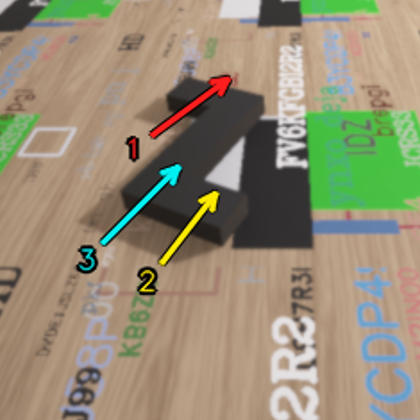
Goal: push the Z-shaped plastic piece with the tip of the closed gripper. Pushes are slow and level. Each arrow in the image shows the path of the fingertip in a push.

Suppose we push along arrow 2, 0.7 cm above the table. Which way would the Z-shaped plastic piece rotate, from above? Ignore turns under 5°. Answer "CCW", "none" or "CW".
CCW

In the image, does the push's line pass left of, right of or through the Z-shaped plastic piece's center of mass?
Right of it

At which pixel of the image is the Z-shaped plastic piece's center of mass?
[201, 146]
